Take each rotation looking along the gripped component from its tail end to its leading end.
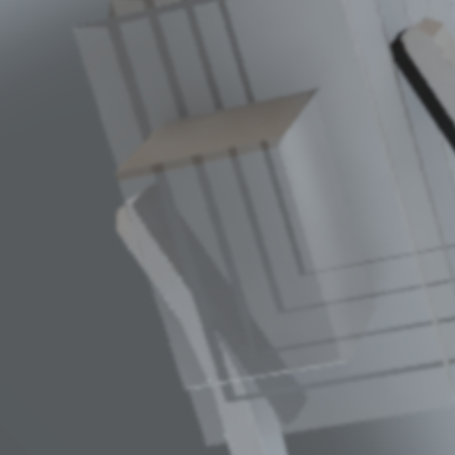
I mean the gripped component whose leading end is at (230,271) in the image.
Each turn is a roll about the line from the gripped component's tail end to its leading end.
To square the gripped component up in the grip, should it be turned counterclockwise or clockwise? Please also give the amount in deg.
clockwise, 19 degrees
